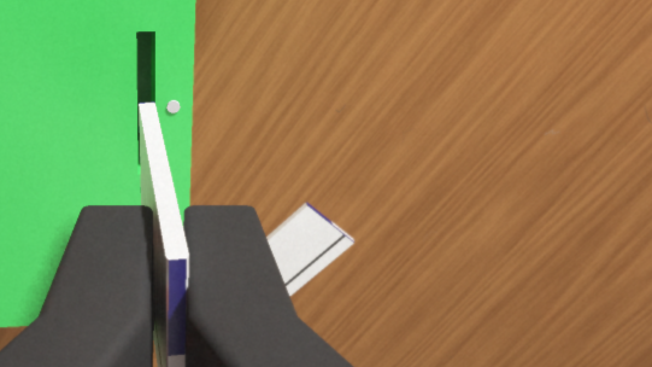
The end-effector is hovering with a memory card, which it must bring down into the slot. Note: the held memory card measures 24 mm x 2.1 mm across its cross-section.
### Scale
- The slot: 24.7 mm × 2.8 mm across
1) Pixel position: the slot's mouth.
[146, 106]

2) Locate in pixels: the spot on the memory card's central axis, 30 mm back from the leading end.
[174, 337]

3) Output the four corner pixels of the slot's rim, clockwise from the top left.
[136, 31], [155, 31], [155, 174], [138, 174]

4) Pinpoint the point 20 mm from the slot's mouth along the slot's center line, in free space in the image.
[153, 175]

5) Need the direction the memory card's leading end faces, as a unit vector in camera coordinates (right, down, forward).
[-0.12, -0.46, 0.88]

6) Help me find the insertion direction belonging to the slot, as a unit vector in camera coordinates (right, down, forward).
[-0.08, -0.46, 0.89]

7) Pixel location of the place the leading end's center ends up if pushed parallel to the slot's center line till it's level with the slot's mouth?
[143, 132]

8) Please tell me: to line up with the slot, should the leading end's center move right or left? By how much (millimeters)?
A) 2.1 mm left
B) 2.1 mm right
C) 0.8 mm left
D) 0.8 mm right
D

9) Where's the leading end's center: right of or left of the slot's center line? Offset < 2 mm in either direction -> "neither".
neither

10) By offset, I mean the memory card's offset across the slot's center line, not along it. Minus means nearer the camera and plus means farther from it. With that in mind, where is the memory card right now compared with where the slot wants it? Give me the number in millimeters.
+4.4 mm

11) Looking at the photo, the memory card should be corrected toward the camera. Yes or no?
Yes

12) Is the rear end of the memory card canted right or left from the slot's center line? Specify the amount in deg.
right, 2.3°

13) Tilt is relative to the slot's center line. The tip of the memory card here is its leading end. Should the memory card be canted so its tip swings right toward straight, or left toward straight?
Right
